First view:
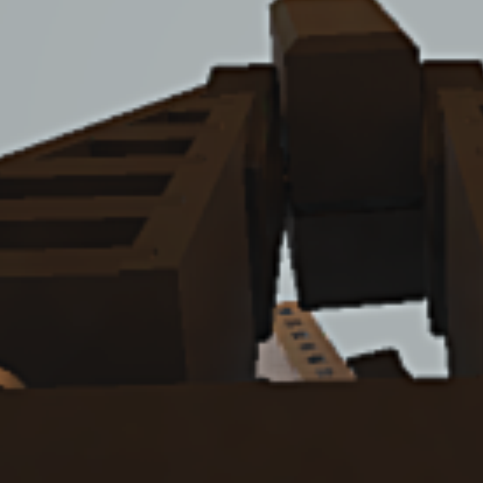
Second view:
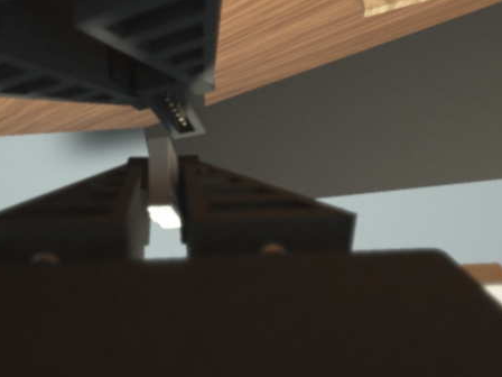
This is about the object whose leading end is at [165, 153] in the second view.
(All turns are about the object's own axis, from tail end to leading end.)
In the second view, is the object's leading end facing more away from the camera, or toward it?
Away
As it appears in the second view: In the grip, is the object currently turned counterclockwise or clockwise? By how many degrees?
8° counterclockwise
